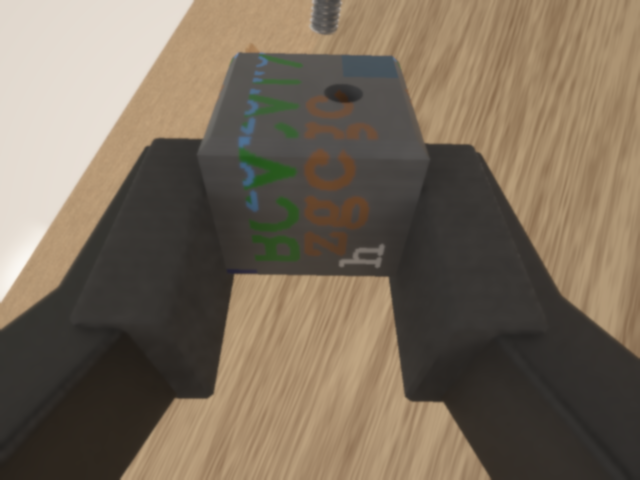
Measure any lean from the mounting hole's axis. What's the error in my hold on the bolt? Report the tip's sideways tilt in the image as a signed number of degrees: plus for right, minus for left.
-7°
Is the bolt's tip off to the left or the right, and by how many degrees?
The left, 7°
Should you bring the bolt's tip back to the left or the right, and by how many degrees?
The right, 7°
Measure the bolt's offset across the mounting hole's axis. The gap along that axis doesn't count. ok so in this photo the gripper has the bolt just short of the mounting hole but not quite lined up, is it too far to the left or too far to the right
too far to the left
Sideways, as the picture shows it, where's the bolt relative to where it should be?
Too far left
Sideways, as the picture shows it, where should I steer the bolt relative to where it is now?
Further right
